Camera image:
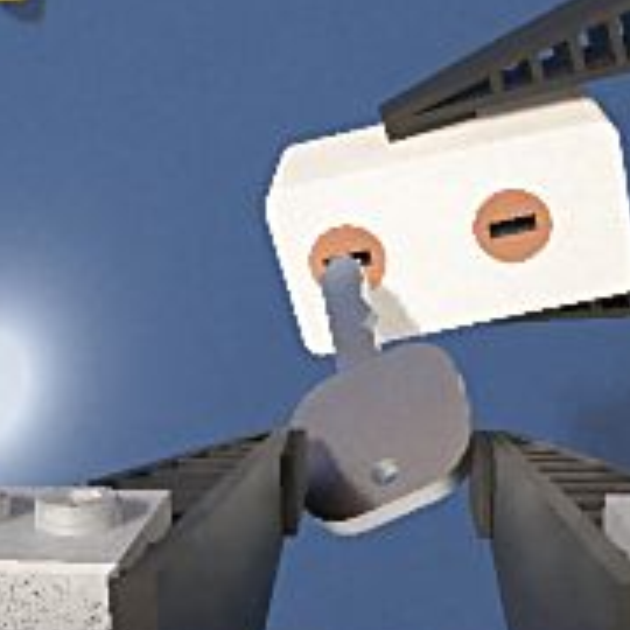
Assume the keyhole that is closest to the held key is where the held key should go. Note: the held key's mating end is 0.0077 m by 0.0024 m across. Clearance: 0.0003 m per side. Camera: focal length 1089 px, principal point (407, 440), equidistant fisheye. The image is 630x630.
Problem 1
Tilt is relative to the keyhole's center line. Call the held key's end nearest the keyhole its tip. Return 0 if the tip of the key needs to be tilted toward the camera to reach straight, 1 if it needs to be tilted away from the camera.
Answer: 1
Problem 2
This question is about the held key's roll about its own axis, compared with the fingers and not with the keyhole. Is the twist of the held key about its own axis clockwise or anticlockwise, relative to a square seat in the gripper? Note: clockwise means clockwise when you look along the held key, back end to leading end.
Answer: Anticlockwise
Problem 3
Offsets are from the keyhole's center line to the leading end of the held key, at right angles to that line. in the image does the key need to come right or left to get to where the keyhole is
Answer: right
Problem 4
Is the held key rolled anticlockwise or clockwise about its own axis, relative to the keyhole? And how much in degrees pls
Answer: Anticlockwise, 13°
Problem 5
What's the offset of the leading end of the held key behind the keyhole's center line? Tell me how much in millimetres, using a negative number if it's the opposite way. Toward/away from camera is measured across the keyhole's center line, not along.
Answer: -3
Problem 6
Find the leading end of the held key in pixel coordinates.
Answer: (340, 261)
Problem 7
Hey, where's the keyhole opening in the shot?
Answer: (347, 261)
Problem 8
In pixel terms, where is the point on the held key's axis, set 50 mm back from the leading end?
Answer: (395, 499)
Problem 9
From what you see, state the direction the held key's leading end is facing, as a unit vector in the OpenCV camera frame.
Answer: [-0.19, -0.74, 0.64]
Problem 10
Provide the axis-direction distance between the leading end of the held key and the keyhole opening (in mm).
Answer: 8 mm
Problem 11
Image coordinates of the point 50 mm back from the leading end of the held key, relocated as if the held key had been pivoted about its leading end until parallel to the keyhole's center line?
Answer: (321, 412)
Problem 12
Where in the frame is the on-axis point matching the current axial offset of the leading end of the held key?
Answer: (345, 279)
